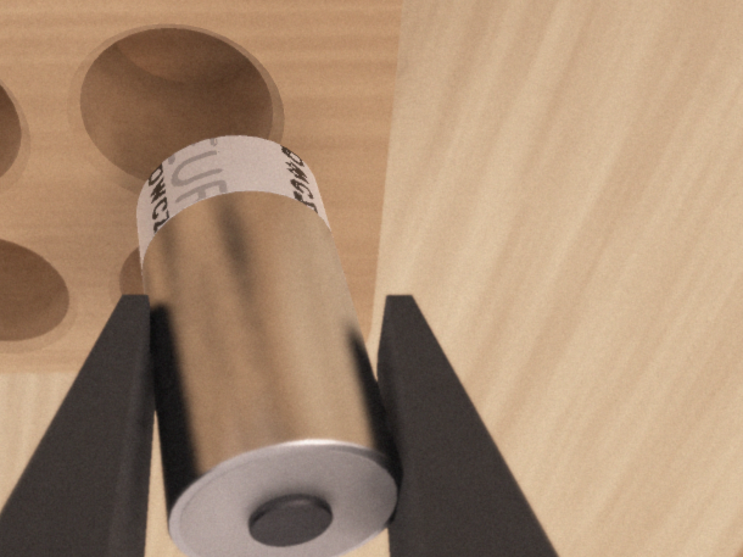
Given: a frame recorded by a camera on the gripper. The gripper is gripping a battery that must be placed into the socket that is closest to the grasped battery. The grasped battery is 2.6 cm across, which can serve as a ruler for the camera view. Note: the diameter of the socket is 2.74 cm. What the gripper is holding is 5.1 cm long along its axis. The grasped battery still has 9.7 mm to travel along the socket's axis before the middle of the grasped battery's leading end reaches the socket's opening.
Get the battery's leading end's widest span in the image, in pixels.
183

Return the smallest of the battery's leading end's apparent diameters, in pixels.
140

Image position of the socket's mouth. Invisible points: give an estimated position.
(176, 121)

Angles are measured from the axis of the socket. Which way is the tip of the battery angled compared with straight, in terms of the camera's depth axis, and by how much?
Away from the camera, 3°

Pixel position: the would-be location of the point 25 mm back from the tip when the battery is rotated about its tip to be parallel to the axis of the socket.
(223, 347)

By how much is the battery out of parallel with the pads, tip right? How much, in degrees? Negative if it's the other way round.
-9

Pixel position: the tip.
(228, 210)

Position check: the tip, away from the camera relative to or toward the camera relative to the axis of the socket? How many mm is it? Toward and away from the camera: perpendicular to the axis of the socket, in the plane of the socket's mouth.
7.2 mm away

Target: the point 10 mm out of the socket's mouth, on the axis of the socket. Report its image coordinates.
(171, 167)

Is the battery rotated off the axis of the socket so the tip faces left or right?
Left

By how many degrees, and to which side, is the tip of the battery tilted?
9° to the left

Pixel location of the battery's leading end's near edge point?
(235, 133)

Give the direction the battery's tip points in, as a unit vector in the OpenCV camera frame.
[-0.16, -0.75, 0.65]

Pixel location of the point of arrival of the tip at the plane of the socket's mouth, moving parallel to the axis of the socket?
(230, 165)

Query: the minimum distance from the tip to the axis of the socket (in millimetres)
10.9
